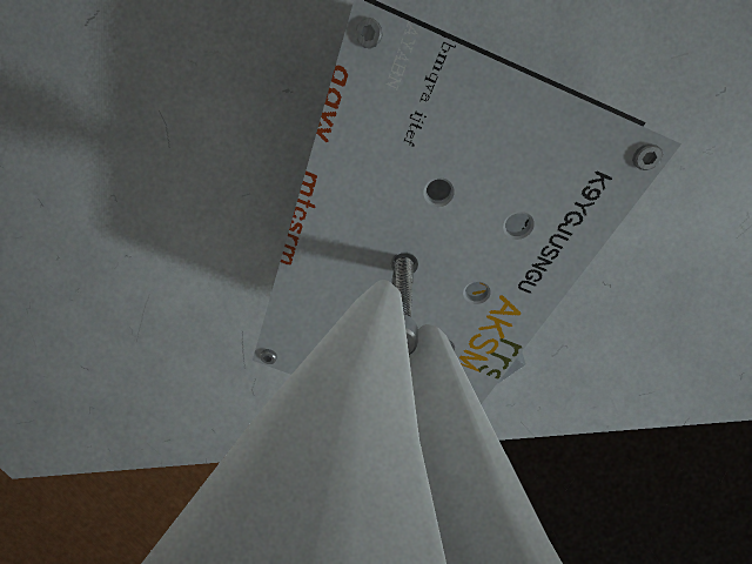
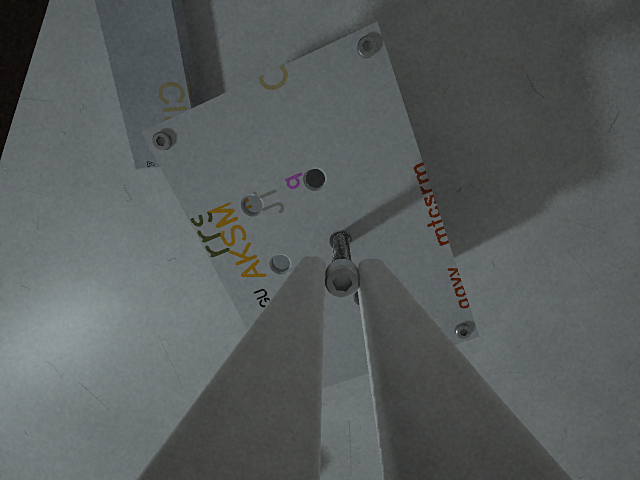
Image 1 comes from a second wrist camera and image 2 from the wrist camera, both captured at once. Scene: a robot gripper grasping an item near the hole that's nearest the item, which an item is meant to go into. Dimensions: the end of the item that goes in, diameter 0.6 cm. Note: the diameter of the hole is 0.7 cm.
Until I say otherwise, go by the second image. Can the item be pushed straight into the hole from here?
Yes. It's lined up and straight, so slide it straight in.
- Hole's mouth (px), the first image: (404, 264)
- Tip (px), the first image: (403, 265)
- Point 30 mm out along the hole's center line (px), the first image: (396, 322)
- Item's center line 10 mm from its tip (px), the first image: (402, 281)
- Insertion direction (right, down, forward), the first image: [0.12, -0.48, 0.87]
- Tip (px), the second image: (340, 240)
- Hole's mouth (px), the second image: (340, 240)
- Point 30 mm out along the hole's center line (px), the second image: (344, 272)
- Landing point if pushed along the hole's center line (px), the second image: (340, 240)
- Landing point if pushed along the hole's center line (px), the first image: (403, 264)
